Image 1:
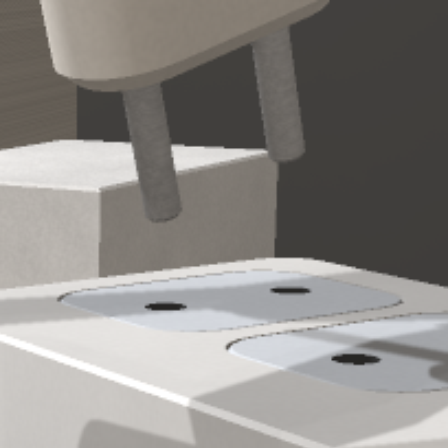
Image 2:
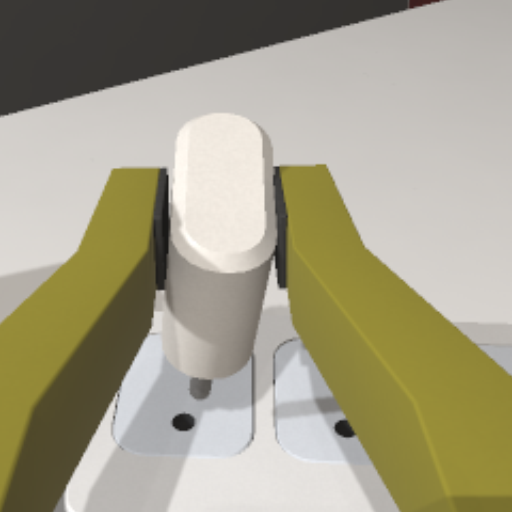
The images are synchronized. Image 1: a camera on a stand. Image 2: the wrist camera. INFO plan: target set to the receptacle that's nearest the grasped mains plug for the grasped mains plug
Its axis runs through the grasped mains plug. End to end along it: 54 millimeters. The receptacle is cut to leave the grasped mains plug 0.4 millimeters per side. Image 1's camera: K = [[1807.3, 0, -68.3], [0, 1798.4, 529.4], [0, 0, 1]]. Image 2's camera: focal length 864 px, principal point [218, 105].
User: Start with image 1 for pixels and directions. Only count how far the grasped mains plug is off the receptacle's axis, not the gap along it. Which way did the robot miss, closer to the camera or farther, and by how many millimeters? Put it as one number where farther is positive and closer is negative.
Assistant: -4.6 mm
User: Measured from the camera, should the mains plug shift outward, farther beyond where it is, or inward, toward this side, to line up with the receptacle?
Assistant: Outward
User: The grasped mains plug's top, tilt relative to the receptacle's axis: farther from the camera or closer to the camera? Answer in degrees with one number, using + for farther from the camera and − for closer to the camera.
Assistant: -14
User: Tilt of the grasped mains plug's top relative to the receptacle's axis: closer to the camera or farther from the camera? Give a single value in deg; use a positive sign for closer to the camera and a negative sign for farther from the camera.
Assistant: 14
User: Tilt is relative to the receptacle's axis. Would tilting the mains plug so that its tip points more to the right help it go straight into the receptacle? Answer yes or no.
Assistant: no
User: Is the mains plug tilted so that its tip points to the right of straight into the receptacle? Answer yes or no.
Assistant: yes
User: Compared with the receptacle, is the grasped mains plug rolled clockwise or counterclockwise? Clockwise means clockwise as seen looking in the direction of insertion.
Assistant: Counterclockwise
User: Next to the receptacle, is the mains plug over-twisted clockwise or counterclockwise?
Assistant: counterclockwise
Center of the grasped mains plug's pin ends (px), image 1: [226, 186]
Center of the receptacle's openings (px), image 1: [229, 298]
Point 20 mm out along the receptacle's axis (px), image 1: [234, 134]
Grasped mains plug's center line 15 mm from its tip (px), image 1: [207, 64]
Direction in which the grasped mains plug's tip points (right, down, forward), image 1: [0.23, 0.84, 0.50]
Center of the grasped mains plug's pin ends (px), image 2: [200, 350]
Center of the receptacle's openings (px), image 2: [187, 389]
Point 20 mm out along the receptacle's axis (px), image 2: [186, 318]
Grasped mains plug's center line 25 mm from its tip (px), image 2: [210, 279]
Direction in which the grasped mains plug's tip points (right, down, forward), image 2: [-0.09, 0.74, 0.67]
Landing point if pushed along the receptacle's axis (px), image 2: [200, 401]
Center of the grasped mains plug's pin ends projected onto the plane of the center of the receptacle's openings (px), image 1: [223, 305]
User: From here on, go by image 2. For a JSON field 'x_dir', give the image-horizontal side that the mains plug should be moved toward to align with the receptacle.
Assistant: left
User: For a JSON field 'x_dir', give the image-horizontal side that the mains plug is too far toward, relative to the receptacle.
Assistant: right
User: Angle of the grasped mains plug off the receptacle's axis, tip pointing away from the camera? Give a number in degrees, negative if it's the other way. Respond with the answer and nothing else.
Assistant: 17
